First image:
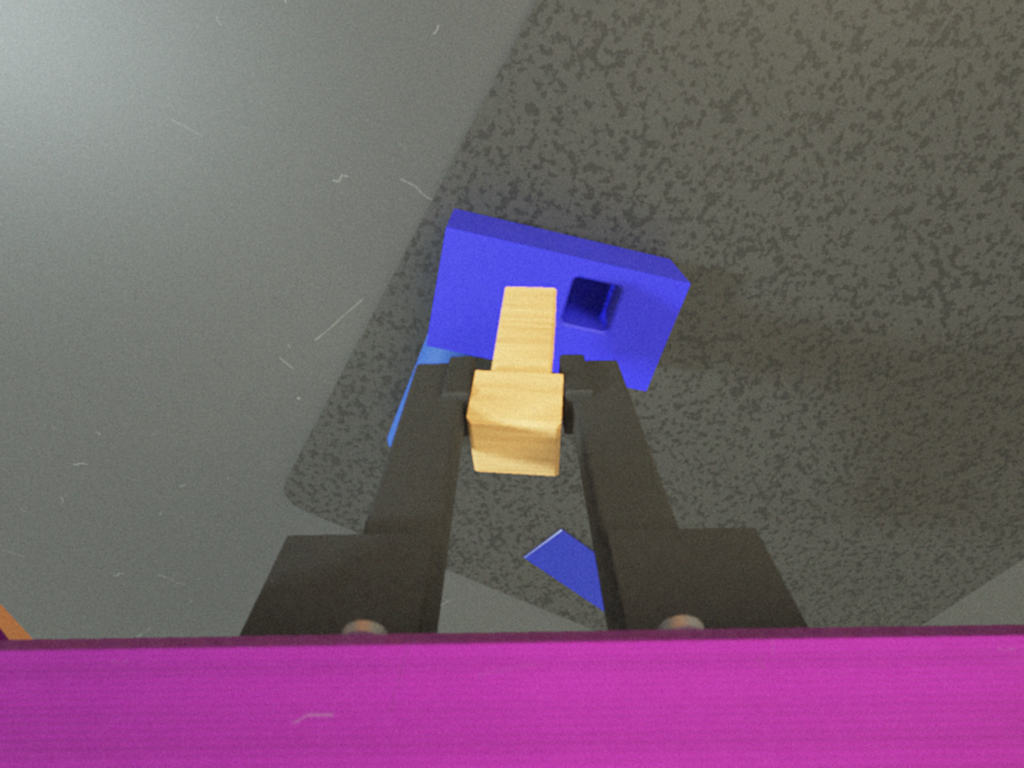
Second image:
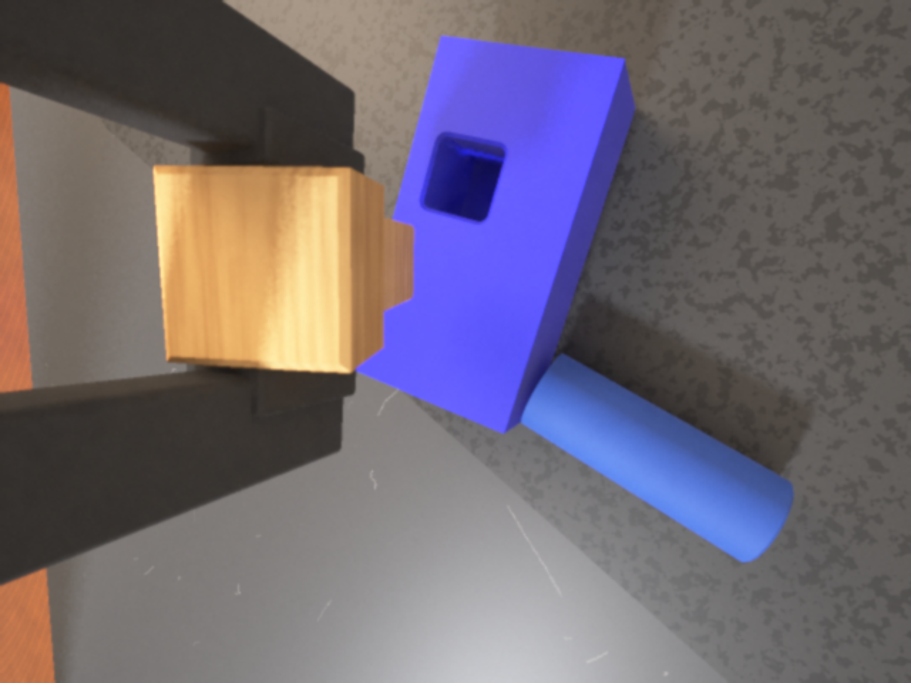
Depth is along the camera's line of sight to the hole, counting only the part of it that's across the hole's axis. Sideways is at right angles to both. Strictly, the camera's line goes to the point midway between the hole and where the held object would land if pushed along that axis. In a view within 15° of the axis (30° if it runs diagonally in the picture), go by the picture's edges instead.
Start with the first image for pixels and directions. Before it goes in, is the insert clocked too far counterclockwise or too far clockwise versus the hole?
counterclockwise

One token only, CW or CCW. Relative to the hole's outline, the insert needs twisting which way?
CW

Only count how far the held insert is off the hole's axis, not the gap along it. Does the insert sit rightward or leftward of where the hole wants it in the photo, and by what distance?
Leftward, 19.2 mm

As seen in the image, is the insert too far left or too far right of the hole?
Too far left

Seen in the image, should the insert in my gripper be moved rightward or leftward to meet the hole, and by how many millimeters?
Rightward, 19.2 mm

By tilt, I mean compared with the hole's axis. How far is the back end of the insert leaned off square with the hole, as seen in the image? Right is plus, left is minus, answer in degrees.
-10°

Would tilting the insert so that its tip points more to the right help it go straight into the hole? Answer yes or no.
no

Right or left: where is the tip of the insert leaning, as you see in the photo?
right

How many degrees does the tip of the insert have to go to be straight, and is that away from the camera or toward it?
16°, away from the camera

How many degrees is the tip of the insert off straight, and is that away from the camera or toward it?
16°, toward the camera

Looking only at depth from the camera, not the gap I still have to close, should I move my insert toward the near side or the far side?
Toward the far side.

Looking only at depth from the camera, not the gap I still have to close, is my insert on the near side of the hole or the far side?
It's on the near side.
